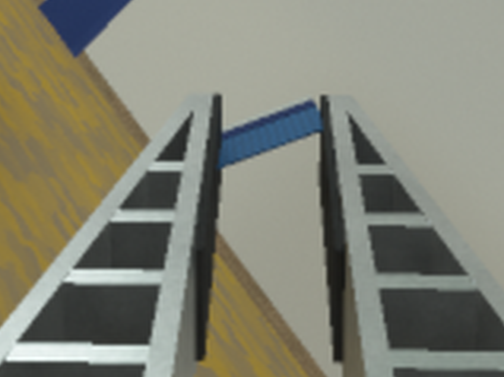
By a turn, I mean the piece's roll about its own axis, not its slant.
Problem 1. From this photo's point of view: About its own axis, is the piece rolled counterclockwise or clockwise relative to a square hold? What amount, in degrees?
20° counterclockwise

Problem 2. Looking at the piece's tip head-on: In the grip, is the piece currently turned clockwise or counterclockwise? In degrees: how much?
20° clockwise
